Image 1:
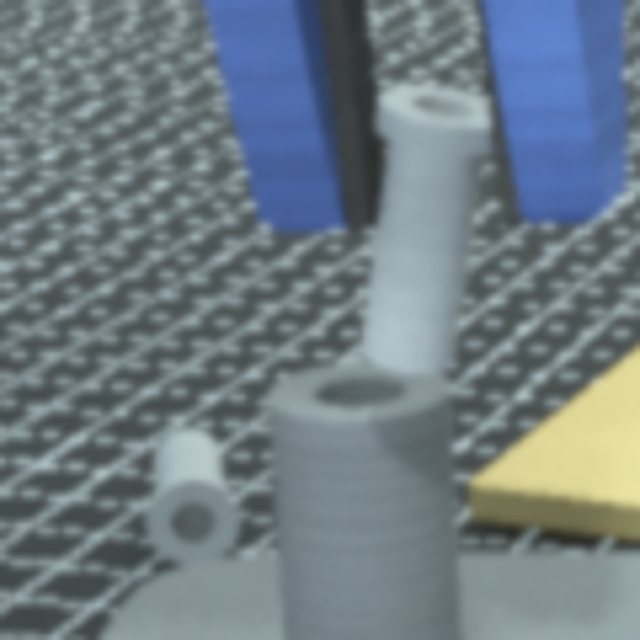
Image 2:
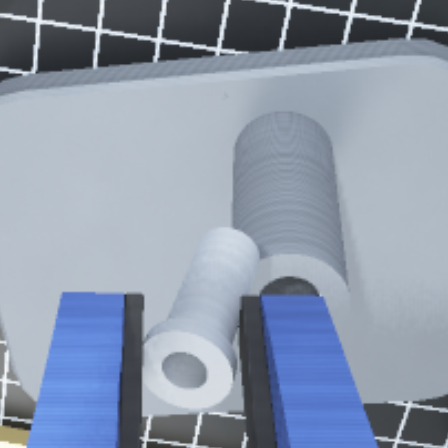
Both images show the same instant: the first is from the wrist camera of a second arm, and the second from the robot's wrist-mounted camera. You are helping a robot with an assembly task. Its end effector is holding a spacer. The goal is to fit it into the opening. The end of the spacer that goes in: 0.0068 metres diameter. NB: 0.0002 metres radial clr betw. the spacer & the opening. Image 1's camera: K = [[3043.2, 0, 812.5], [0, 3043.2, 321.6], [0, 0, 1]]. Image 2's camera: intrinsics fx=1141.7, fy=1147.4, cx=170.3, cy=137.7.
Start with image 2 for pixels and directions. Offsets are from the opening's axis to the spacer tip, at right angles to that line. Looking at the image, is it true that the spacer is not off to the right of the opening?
Yes
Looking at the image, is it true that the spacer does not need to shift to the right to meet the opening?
No
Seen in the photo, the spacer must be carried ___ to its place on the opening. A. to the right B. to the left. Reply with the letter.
A
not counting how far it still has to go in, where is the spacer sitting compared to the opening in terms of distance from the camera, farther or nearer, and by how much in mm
nearer, 12 mm
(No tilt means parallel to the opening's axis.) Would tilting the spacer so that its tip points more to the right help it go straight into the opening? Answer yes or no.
no
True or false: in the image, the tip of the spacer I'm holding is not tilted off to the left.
True
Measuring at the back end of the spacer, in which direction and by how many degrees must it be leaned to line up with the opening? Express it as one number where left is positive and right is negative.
-11°
